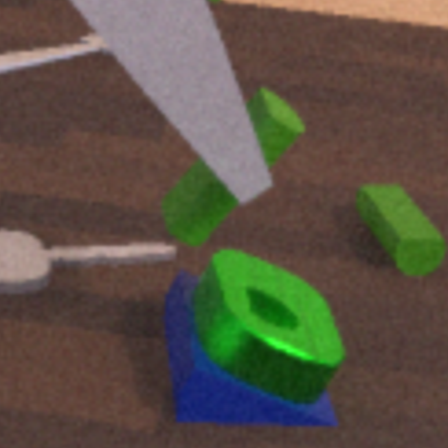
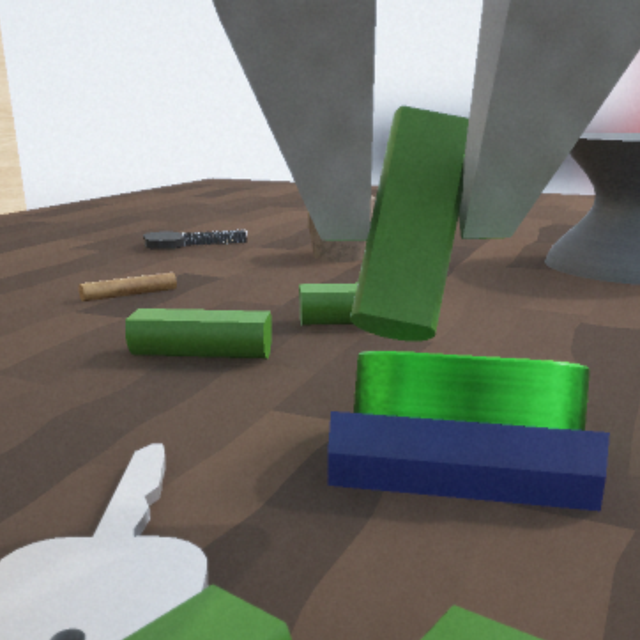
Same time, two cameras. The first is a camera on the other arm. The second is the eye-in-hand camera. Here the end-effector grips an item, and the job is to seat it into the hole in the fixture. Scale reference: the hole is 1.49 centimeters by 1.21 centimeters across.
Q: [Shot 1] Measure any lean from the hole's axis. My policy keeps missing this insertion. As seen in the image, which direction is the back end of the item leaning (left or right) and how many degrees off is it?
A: Right, 12 degrees
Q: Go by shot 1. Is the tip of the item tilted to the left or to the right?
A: The tip is tilted to the left.
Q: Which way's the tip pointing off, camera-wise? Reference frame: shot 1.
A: Away from the camera.
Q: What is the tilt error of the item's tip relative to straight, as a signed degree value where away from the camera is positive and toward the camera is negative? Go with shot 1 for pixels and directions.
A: +2°
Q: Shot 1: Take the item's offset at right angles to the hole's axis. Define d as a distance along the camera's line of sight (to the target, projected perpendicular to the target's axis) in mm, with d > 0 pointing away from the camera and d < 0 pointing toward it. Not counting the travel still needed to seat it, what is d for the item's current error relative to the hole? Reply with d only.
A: 10
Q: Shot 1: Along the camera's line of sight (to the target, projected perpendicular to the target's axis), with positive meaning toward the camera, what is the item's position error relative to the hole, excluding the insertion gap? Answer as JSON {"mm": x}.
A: {"mm": -10}
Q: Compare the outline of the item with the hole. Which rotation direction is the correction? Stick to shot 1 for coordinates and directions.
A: Clockwise
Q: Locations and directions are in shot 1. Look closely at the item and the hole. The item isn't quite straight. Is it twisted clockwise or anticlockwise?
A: anticlockwise
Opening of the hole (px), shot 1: (267, 307)
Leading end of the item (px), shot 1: (177, 223)
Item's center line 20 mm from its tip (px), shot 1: (237, 156)
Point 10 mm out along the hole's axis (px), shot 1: (291, 267)
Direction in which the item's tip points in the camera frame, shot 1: [-0.63, 0.70, 0.34]
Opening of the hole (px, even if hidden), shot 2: (498, 362)
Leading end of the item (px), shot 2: (392, 327)
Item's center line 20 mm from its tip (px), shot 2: (417, 204)
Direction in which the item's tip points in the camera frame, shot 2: [-0.21, 0.97, -0.15]
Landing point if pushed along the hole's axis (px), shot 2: (391, 345)
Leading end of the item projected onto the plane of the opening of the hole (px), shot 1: (171, 234)
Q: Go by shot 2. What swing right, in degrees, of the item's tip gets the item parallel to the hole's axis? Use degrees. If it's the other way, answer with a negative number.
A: 6
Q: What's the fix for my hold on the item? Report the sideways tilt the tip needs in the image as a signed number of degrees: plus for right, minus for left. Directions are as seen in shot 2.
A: 6°
